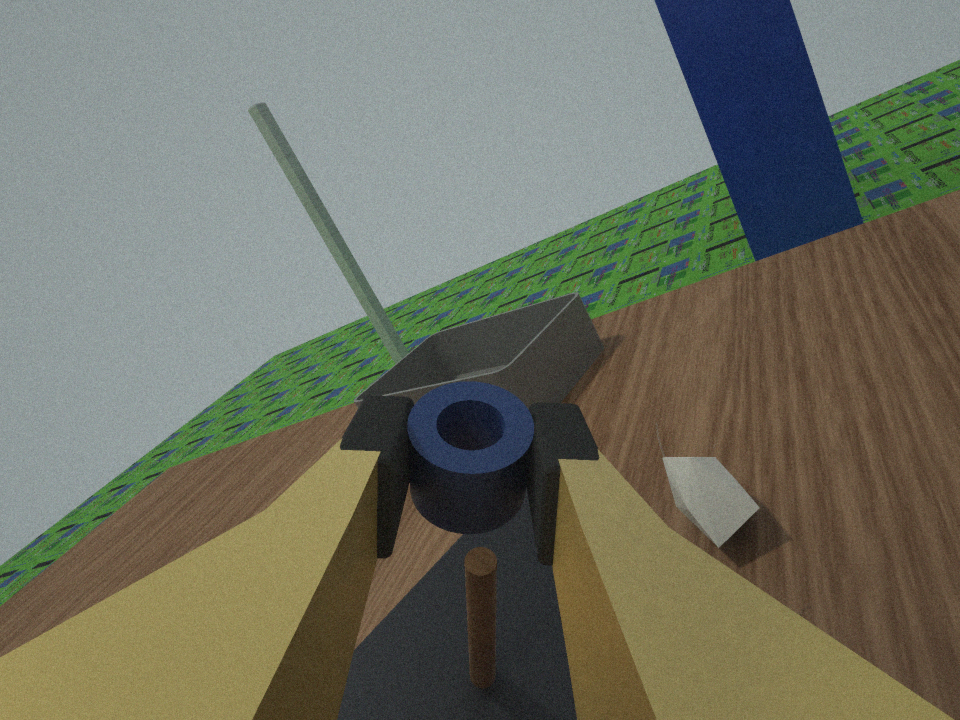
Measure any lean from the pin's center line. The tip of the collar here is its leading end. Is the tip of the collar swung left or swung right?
It's swung left.
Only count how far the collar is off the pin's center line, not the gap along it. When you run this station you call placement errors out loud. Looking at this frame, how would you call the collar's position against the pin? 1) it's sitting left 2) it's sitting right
1
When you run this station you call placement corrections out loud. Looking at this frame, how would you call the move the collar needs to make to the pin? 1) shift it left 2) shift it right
2
